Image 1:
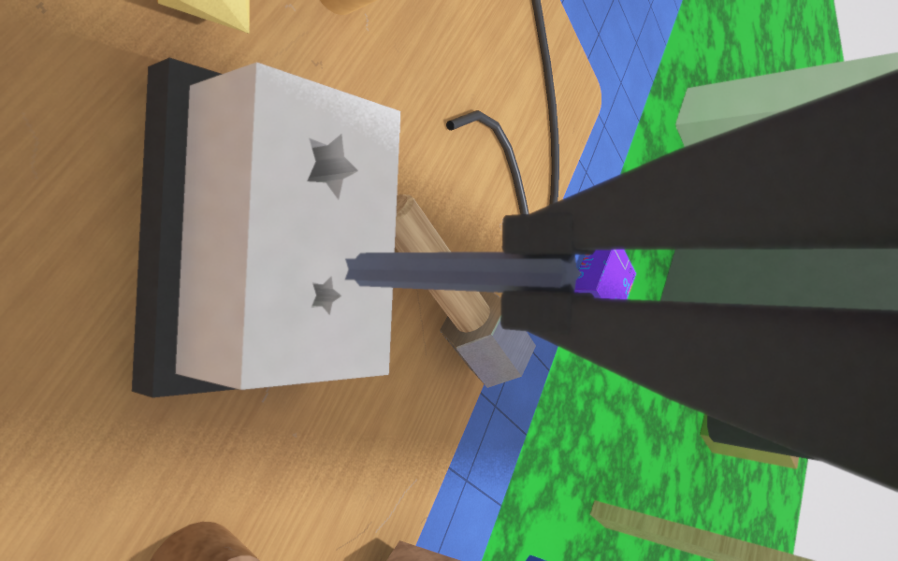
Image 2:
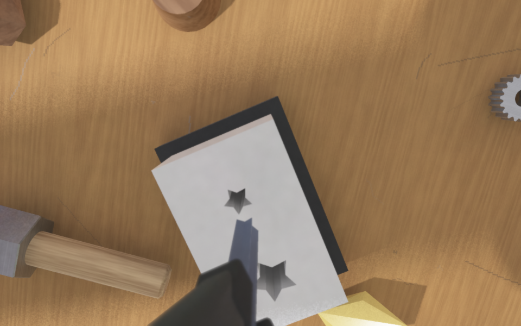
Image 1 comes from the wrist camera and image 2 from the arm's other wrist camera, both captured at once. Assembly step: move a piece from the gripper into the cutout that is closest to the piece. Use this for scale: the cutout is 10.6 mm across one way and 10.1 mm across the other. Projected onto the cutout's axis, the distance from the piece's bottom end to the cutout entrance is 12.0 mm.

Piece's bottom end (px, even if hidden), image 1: (354, 269)
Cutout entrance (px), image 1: (325, 295)
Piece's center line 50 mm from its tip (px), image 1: (522, 272)
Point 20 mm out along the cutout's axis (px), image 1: (377, 298)
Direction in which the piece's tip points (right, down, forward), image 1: [-0.76, -0.02, 0.64]
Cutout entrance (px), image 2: (237, 200)
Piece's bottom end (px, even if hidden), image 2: (245, 227)
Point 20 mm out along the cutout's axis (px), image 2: (233, 218)
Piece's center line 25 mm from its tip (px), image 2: (241, 260)
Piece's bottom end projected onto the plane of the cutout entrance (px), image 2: (246, 216)
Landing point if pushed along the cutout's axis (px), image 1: (324, 268)
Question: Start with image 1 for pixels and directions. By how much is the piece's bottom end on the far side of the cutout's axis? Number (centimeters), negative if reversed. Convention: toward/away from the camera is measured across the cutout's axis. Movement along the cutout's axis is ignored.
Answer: -0.1
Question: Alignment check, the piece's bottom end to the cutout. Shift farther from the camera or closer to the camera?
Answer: Farther
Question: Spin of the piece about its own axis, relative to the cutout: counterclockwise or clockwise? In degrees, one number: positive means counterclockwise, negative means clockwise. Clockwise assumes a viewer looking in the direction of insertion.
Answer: +2
